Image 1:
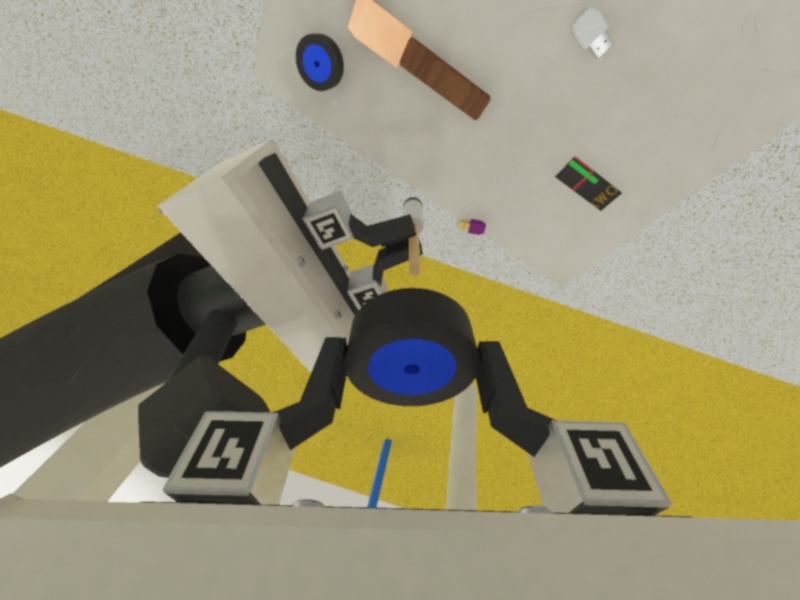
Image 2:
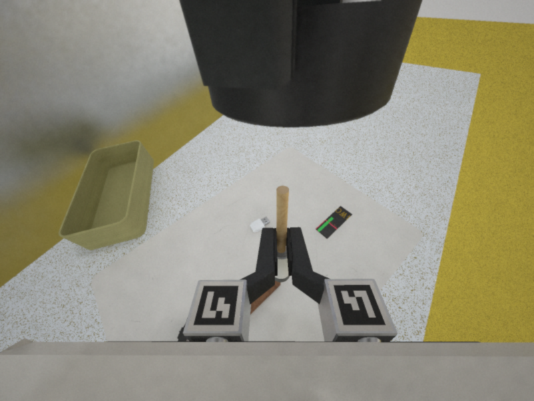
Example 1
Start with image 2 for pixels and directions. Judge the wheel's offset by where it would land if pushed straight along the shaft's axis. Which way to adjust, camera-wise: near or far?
Far.

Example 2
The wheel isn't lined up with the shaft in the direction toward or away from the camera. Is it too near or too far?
Too near

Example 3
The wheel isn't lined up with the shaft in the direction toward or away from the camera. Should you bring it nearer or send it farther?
Farther

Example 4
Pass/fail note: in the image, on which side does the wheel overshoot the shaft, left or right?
Right

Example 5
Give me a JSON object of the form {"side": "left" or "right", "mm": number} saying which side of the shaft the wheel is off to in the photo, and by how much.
{"side": "right", "mm": 2.8}

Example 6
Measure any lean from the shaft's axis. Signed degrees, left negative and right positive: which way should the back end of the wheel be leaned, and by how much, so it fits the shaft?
+2°
